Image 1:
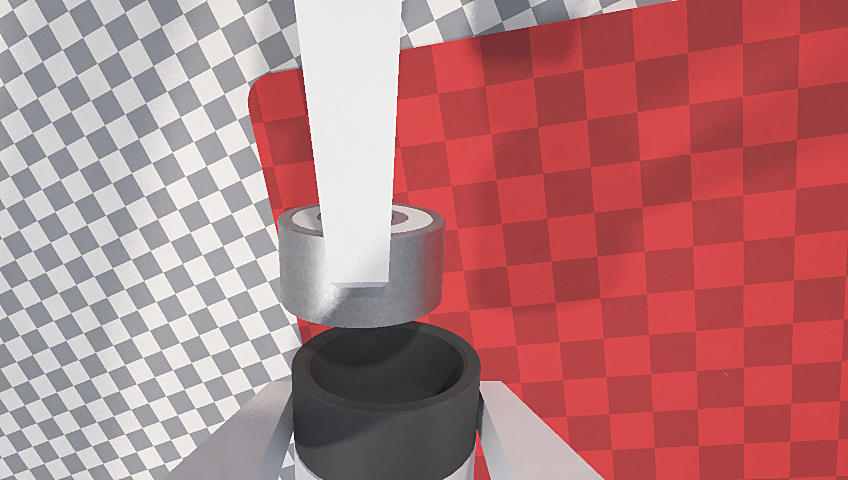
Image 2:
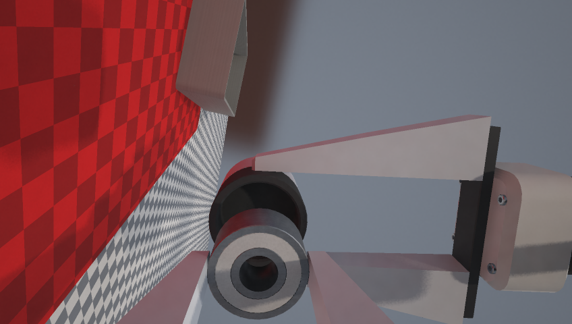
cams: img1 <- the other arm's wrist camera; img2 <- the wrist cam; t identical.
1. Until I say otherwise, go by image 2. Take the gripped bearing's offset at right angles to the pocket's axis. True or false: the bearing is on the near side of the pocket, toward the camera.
False
